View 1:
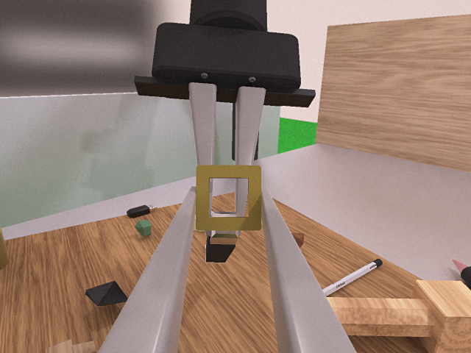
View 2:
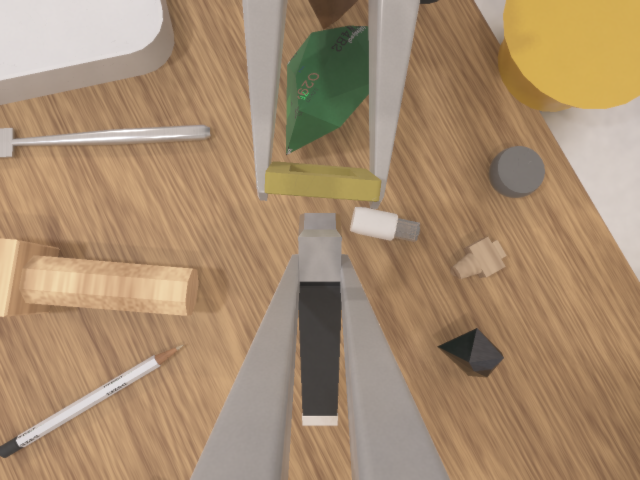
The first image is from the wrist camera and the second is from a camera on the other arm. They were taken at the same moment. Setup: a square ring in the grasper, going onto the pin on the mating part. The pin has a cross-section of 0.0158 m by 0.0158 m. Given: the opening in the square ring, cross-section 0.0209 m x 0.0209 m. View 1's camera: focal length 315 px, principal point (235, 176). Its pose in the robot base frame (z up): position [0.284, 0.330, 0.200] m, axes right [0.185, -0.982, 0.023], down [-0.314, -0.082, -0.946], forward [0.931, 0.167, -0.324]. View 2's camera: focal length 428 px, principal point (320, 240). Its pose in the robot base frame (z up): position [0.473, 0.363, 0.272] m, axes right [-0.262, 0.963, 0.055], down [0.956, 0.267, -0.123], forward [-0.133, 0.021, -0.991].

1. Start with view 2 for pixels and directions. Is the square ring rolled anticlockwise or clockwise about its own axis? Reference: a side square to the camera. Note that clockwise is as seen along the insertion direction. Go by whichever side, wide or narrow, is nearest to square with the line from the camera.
anticlockwise
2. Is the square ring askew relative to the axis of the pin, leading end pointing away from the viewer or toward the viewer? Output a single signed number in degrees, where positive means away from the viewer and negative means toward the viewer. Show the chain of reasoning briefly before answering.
Leading end at (320, 189)
10 mm back along its center line: (322, 158)
If it were straight, that would be at (320, 160)
The difference has a component of 4.0 px away from the viewer
At about 1.26 px/mm, that's 4.0 / 1.26 = 3.2 mm
Its back end leans asin(3.2 / 10) = 19° that way, so its leading end points toward the viewer
=> -19
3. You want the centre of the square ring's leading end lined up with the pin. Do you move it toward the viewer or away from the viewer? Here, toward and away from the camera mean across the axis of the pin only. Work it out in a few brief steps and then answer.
View 2: leading end at (320, 189), pin at (320, 220)
View 1: leading end at (228, 197), pin at (225, 223)
Let g be the gap along the axis, d the offset away from view 2's camera, and s the offset to the right in view 2
s ≈ 0.0 mm
In view 2 it looks 10.5 mm out along the axis: 0.85 g + 0.52 d = 10.5
In view 1 it looks 13.8 mm out along the axis: 0.25 g - 0.92 d - 0.3 s = 13.8
Solving: g = 18.5 mm, d = -10.0 mm
=> away
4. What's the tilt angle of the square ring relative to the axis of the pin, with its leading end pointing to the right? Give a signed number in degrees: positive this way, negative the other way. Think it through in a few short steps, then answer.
Leading end at (320, 189)
10 mm back along its center line: (322, 158)
If it were straight, that would be at (320, 160)
The difference has a component of 2.6 px to the right
At about 3.12 px/mm, that's 2.6 / 3.12 = 0.8 mm
Its back end leans asin(0.8 / 10) = 5° that way, so its leading end points to the left
=> -5
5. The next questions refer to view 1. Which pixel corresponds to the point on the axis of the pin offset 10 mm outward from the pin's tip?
(227, 219)
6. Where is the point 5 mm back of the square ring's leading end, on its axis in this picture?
(228, 197)
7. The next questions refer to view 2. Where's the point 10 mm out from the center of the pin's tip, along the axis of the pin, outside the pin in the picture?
(320, 197)
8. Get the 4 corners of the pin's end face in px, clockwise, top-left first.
(304, 212), (335, 212), (336, 229), (303, 229)
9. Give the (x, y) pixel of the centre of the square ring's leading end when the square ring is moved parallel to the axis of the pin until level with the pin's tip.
(320, 235)
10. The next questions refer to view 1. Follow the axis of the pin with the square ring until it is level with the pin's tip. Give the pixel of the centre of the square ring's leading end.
(225, 207)
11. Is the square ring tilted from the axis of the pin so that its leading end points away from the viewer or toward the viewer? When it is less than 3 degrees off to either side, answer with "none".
away
